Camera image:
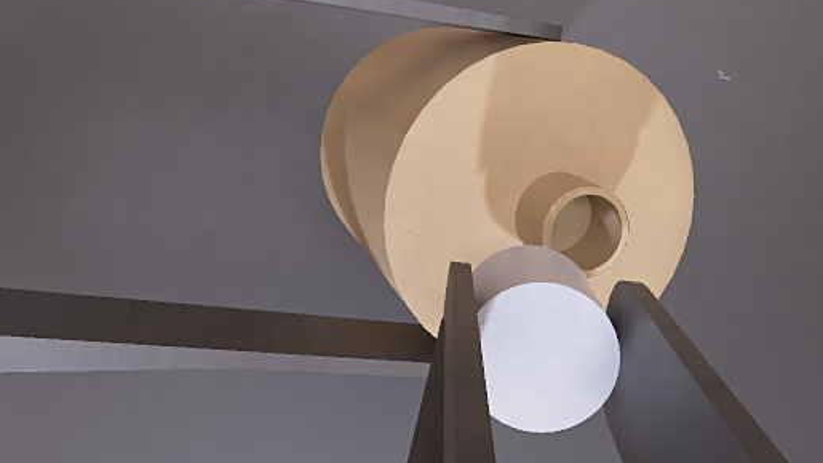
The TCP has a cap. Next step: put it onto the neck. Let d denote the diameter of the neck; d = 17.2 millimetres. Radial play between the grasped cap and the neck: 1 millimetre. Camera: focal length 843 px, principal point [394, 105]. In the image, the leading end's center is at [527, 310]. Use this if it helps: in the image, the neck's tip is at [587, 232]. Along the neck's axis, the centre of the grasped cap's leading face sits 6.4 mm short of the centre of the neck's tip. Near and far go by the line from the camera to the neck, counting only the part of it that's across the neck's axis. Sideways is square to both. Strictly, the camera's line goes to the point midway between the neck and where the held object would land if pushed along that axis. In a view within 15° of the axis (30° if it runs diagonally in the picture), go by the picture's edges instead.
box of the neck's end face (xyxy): [543, 186, 629, 278]
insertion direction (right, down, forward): [-0.26, -0.13, 0.96]
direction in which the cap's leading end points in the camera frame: [0.06, -0.12, 0.99]
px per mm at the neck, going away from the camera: 4.9
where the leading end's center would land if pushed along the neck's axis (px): [512, 297]
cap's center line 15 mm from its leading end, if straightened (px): [567, 346]
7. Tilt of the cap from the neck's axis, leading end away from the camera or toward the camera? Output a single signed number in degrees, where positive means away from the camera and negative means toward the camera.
15
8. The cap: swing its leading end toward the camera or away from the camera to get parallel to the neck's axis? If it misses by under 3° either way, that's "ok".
toward
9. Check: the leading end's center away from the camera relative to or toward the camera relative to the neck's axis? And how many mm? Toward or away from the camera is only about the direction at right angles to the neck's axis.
toward, 4.9 mm
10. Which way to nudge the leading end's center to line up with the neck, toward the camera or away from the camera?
away
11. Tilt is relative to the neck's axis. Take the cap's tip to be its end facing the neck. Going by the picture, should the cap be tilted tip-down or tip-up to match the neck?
tip-down
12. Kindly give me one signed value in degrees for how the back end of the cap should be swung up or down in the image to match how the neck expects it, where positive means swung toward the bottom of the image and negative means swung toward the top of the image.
-10°
